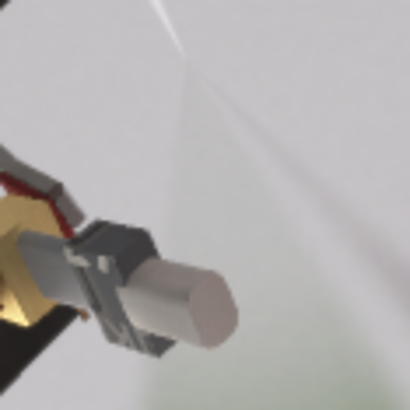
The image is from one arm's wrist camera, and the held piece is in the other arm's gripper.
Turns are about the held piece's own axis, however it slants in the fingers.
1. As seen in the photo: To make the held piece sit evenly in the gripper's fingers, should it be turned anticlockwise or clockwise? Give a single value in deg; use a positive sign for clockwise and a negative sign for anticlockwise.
-13
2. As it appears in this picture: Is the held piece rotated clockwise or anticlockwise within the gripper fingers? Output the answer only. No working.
Clockwise
